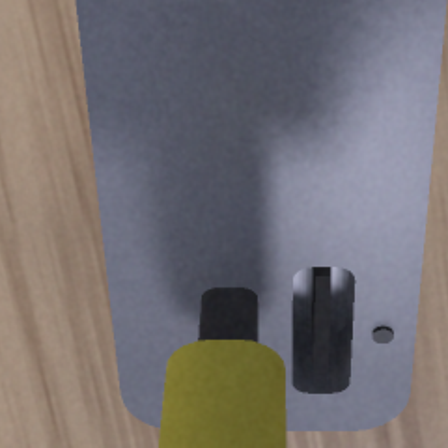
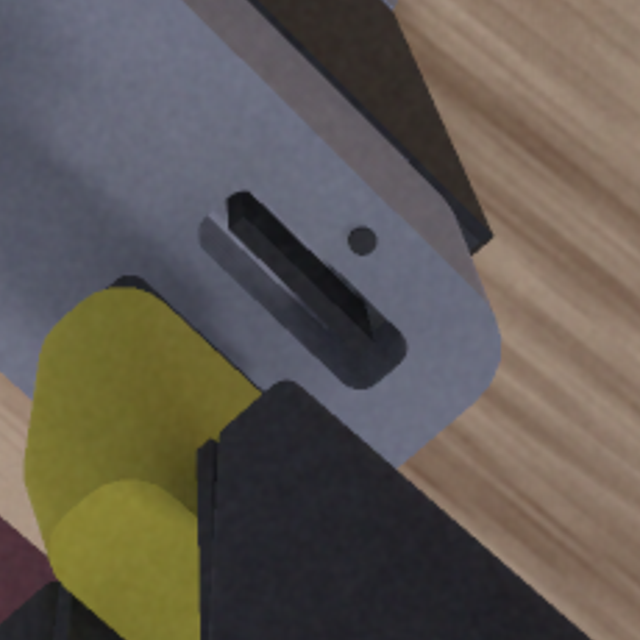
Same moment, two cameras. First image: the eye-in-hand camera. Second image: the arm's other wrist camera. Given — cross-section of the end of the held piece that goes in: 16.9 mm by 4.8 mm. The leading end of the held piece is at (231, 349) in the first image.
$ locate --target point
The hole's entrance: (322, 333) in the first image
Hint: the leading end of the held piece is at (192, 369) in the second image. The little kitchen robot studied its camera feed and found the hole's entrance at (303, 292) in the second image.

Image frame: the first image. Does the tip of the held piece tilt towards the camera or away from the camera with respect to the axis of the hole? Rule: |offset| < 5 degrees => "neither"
neither
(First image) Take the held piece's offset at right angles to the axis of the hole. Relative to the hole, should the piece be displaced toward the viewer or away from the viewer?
Away from the viewer
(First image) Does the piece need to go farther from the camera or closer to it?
Farther from the camera, by 3 mm.
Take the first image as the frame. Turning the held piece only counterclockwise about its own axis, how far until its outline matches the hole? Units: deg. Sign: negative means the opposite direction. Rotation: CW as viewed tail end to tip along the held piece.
0.0
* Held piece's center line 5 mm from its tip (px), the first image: (229, 401)
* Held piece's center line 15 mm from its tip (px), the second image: (196, 497)
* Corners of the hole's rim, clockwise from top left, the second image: (186, 234), (245, 181), (417, 348), (359, 399)
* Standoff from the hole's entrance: 0.4 cm
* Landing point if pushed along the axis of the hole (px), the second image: (191, 342)
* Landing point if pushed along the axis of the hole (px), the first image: (233, 313)
